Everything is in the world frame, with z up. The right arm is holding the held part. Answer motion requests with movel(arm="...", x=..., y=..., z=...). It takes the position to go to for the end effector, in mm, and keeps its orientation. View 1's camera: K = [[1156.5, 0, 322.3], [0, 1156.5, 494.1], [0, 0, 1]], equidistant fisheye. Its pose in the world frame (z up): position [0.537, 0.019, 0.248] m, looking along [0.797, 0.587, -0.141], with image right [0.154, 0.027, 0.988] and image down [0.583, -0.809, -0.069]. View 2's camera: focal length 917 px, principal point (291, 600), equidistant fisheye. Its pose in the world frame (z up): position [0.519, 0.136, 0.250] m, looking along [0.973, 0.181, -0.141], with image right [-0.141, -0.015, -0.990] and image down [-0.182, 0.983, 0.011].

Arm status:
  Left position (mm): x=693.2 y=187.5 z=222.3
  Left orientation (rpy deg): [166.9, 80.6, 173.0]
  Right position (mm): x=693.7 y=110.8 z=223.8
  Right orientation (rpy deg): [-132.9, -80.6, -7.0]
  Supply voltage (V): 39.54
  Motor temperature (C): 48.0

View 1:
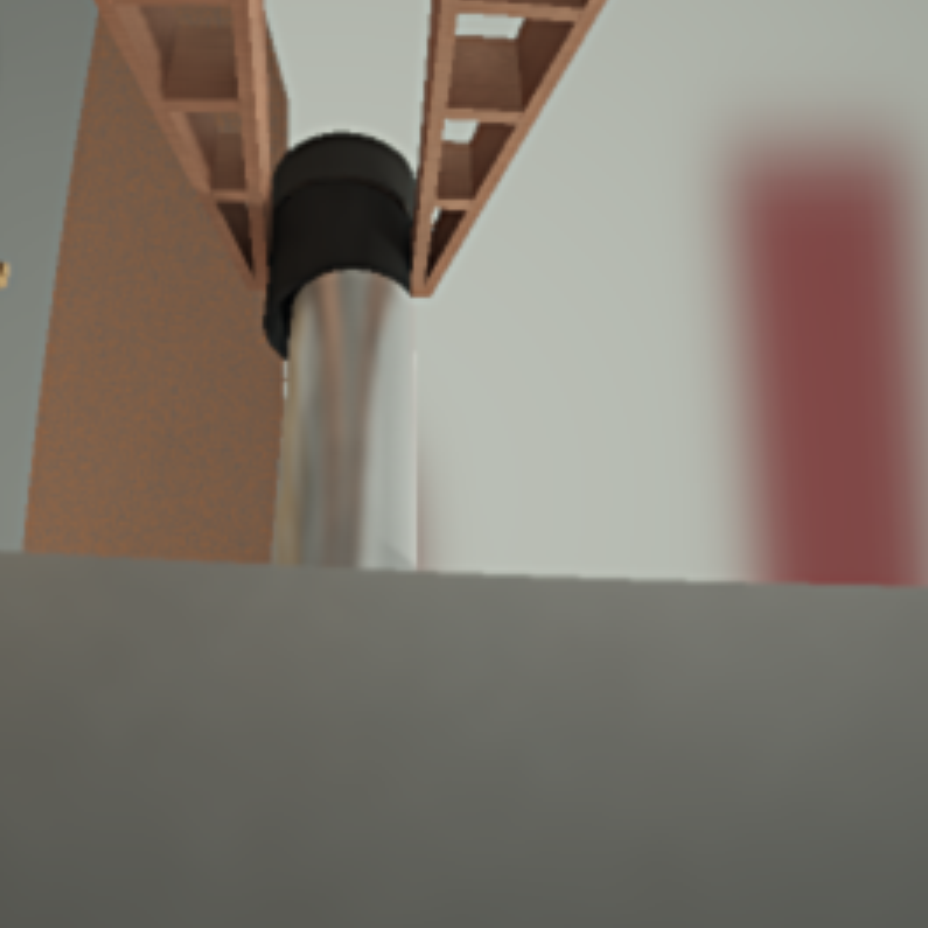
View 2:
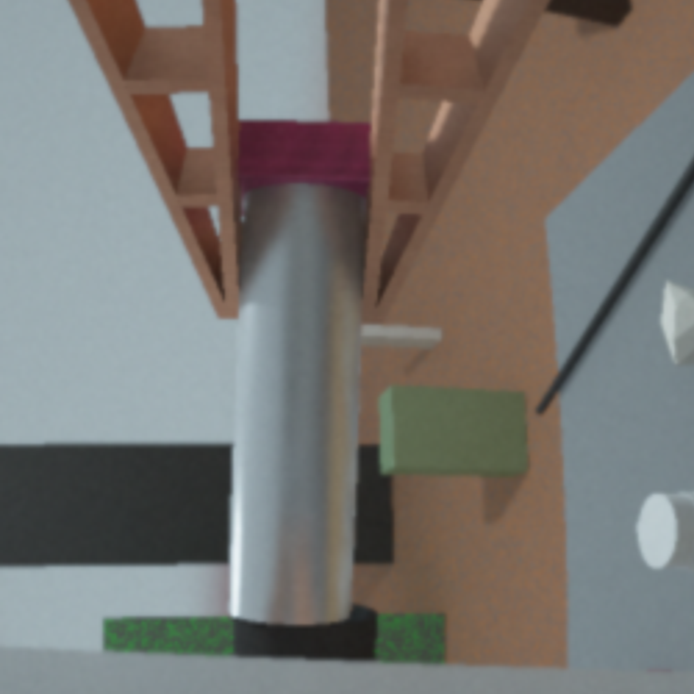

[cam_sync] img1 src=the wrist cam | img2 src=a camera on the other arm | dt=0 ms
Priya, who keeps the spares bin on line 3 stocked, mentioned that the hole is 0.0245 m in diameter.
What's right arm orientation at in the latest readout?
[-132.9, -80.6, -7.0]
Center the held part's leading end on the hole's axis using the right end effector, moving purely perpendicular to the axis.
movel(arm="right", x=697.0, y=110.9, z=220.2)
